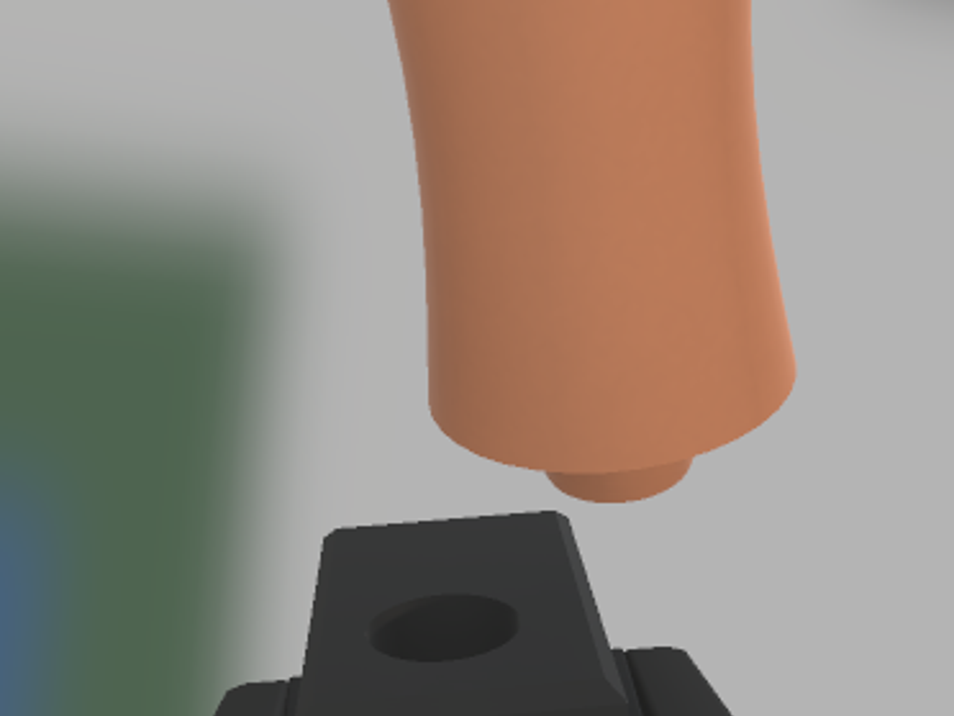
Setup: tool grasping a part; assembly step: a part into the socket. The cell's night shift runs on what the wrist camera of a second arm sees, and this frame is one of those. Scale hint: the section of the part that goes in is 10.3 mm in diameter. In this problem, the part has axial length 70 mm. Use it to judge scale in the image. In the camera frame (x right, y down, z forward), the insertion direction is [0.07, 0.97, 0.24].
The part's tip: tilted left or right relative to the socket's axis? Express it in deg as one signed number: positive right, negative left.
+4
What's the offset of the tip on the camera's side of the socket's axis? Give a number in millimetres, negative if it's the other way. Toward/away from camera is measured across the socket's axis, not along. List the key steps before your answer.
Tip at (618, 463), socket at (443, 626)
Gap along the axis ≈ 12.4 mm
Pushed straight in, it lands at (626, 631)
Its miss has a component of 16.6 px closer to the camera
Scale that way ≈ 6.09 px/mm
Offset = 16.6 / 6.09 = 2.7 mm
Final answer: +2.7
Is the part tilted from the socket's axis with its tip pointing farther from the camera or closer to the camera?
Farther
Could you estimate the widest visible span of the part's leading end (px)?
143
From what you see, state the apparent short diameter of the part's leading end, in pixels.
75
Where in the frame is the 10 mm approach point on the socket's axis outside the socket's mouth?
(432, 495)
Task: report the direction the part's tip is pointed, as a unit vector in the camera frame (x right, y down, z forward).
[0.13, 0.89, 0.44]
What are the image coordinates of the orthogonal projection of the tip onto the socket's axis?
(430, 462)
